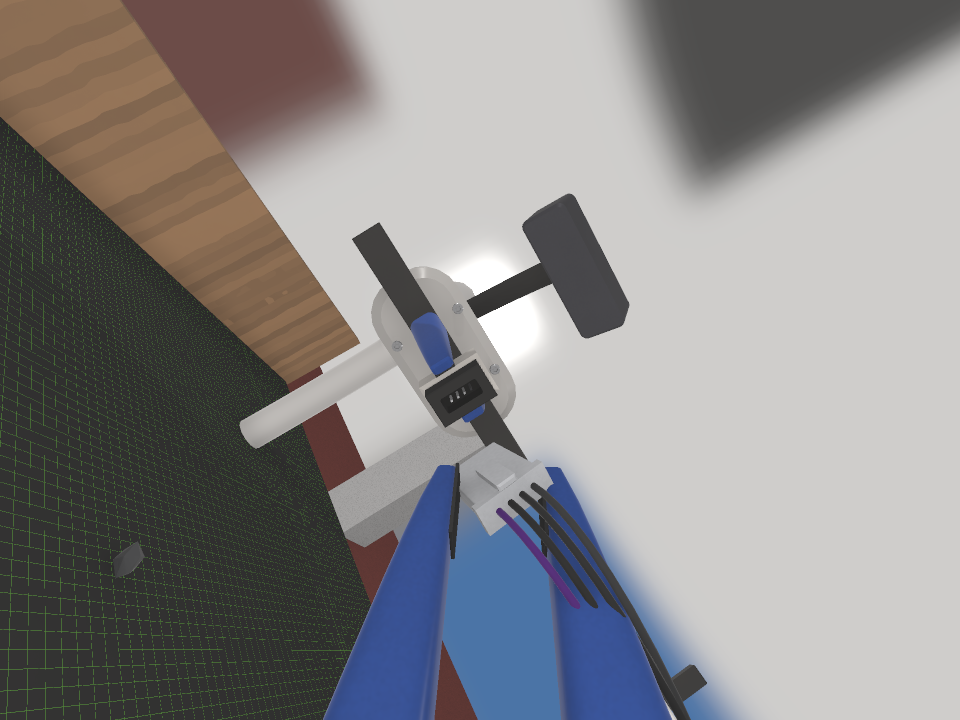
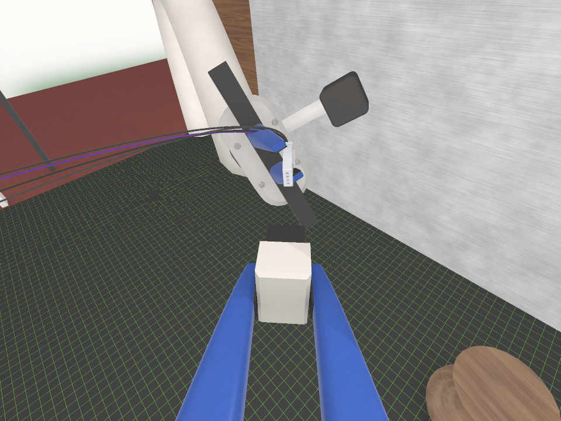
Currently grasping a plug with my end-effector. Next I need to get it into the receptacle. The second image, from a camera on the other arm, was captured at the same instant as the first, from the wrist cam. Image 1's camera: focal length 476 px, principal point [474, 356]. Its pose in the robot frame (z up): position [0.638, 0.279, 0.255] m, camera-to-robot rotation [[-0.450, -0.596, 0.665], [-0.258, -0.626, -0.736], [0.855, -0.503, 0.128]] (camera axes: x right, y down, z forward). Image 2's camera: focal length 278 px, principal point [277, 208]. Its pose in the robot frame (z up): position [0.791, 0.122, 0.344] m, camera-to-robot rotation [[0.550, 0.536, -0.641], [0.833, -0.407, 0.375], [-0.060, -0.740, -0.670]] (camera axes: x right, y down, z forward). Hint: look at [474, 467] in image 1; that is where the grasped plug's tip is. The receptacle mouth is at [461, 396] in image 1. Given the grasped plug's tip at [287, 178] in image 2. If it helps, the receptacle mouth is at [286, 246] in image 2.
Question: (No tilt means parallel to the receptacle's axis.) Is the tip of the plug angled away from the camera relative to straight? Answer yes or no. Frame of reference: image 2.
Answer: yes

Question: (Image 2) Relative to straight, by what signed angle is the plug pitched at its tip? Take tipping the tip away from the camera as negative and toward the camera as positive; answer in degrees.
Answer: -15.6°

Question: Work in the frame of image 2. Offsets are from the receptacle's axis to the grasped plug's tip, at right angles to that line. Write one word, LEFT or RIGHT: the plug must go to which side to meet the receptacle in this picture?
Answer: RIGHT

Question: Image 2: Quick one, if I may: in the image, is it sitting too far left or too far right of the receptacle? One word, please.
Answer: left

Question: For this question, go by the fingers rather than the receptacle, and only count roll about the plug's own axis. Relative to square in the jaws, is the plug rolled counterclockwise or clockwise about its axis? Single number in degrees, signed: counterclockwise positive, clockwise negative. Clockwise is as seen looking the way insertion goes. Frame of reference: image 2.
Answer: +29.8

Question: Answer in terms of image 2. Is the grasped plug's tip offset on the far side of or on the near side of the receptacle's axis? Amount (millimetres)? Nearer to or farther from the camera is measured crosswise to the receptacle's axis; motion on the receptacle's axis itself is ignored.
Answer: 2.3 mm to the far side

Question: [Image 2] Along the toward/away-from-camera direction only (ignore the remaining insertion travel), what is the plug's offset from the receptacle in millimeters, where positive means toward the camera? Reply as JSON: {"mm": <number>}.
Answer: {"mm": -2.3}

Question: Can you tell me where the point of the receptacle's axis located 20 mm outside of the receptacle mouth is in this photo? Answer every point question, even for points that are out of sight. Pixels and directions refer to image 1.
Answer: [467, 413]

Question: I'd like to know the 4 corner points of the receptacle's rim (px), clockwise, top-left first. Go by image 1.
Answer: [439, 400], [475, 378], [483, 392], [448, 414]

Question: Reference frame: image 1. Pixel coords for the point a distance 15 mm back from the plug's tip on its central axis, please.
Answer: [502, 487]

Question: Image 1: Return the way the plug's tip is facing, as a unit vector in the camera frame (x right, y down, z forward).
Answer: [-0.34, -0.04, 0.94]

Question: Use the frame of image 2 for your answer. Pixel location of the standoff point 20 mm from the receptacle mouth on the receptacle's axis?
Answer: [287, 213]

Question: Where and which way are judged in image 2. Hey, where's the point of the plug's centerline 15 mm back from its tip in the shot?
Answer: [288, 159]

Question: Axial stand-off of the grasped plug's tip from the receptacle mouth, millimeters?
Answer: 54.4 mm

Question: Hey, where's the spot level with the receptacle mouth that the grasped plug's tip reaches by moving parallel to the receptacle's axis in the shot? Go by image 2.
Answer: [282, 250]

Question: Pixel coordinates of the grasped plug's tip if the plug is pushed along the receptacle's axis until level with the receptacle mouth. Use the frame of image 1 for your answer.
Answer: [457, 403]
